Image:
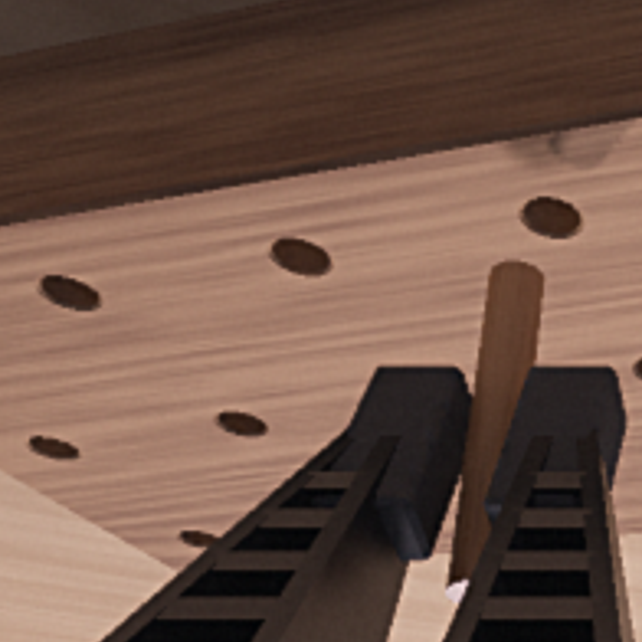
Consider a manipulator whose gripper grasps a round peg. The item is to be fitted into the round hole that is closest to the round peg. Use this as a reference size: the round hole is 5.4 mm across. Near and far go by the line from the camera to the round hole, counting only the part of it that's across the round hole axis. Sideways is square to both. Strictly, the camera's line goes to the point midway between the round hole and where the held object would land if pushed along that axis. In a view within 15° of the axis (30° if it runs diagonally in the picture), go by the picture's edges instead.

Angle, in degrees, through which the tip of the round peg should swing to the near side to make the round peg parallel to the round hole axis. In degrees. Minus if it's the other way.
+2

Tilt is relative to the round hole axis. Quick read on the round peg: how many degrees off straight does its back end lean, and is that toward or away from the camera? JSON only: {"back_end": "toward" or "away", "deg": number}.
{"back_end": "toward", "deg": 2}

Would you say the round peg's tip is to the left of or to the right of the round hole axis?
Left

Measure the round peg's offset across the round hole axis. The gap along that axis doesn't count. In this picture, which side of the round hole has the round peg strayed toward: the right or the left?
It has strayed toward the left.

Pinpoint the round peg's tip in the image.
(517, 277)

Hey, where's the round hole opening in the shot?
(551, 218)

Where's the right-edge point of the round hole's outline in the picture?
(580, 225)

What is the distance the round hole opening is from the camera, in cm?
12.0 cm

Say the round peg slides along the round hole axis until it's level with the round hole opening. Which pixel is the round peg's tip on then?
(530, 216)
